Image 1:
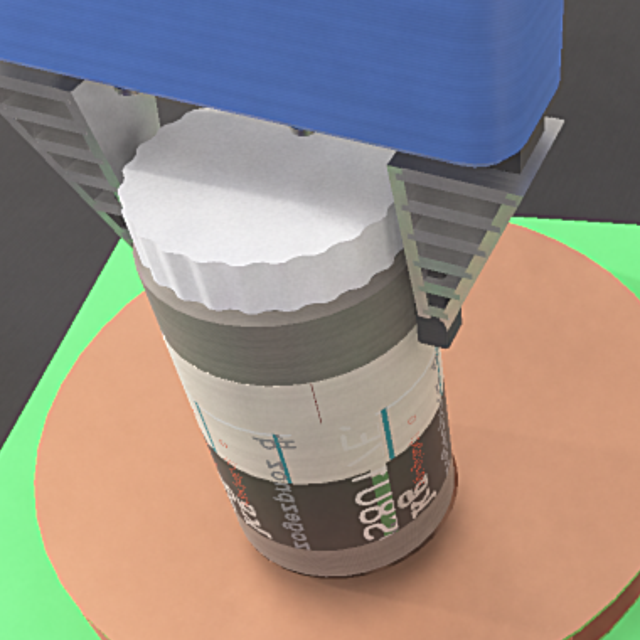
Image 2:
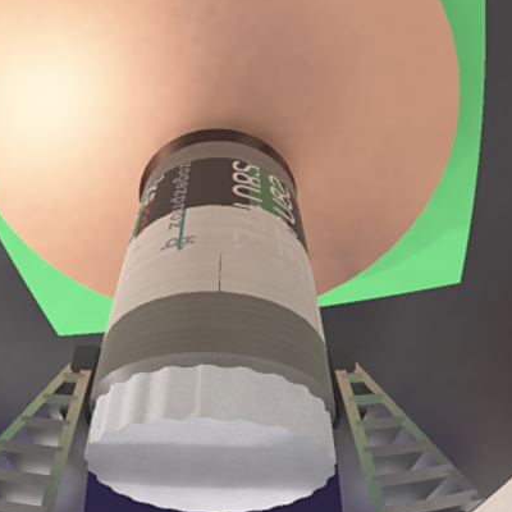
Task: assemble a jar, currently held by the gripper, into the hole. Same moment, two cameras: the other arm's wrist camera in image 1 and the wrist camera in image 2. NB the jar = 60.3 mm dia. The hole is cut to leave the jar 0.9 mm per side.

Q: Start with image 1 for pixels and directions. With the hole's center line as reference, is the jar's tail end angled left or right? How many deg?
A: 0°
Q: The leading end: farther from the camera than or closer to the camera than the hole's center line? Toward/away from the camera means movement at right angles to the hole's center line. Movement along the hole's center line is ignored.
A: closer
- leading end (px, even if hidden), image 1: (346, 487)
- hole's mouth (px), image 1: (348, 484)
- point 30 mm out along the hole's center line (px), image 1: (331, 415)
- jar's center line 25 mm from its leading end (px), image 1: (332, 430)
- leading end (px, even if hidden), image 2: (219, 208)
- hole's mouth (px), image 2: (217, 200)
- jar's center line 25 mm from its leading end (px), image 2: (218, 249)
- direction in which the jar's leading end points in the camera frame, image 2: [0.03, -0.60, 0.80]
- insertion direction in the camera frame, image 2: [0.03, -0.60, 0.80]
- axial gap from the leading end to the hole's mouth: 1.8 mm
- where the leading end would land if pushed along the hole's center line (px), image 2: (219, 205)
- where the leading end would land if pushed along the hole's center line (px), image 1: (347, 491)
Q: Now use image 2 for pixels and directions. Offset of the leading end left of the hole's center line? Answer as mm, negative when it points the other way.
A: -0.9
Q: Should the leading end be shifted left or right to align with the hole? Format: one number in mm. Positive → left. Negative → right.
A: 0.9
